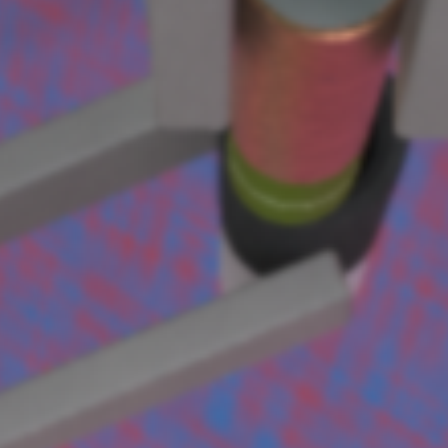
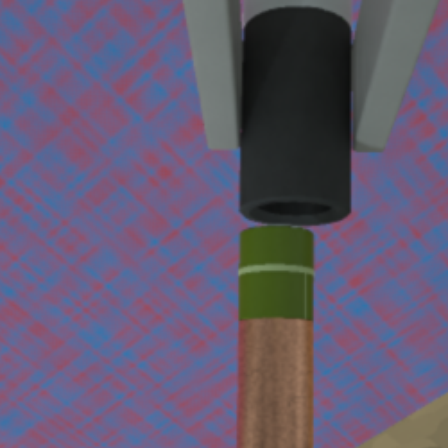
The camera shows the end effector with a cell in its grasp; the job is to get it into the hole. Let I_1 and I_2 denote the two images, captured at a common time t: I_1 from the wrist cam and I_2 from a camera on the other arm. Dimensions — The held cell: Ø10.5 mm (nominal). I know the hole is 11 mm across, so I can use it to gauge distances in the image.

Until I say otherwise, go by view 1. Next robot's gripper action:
Move the cell 1.4 mm to the right and 3.9 mm further from the camera. Then guide it straight in.
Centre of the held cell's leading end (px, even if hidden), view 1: (291, 161)
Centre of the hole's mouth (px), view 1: (314, 129)
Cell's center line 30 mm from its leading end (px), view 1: (313, 33)
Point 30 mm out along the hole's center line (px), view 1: (336, 2)
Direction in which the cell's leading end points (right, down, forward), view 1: [0.00, 0.07, 1.00]
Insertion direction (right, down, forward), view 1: [0.01, 0.06, 1.00]
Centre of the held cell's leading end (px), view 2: (276, 232)
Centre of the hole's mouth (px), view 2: (294, 214)
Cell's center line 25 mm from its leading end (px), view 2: (275, 412)
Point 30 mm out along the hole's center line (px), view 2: (292, 423)
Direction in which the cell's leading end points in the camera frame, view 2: [0.01, -0.99, 0.12]
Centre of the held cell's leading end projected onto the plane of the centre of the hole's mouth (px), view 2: (277, 208)
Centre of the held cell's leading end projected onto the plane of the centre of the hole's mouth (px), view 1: (290, 172)
